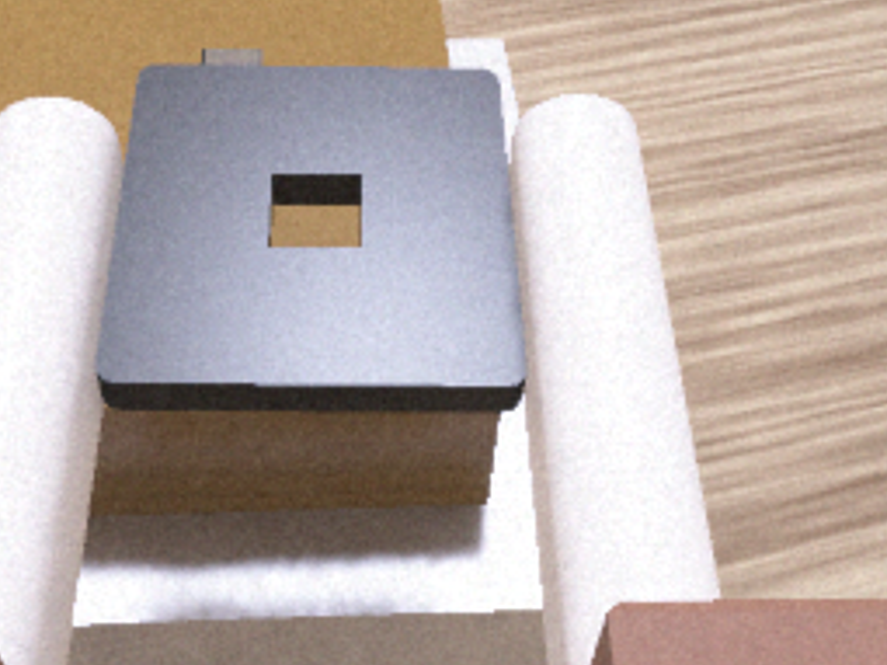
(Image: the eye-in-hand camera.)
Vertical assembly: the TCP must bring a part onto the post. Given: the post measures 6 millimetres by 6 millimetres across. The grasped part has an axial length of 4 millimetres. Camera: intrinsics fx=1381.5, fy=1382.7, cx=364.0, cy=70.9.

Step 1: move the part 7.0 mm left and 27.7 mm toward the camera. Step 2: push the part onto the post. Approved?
Not yet. That move goes the wrong way. Tilt the part's top 8 degrees away from the camera, pivoting on its bottom. Twist it 2 degrees counterclockwise, as seen from its top. Shift the part 7.0 mm left and 27.7 mm away from the camera. Then push it straight on.
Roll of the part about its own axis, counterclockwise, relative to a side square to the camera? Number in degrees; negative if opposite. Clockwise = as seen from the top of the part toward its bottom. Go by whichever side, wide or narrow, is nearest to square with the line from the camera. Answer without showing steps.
-1
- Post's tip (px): (231, 64)
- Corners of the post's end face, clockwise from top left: (205, 48), (257, 48), (257, 81), (203, 81)
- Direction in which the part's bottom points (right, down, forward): [-0.02, 0.68, 0.73]
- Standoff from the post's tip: 3.9 mm
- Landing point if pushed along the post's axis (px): (315, 274)
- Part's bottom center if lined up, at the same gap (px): (229, 33)
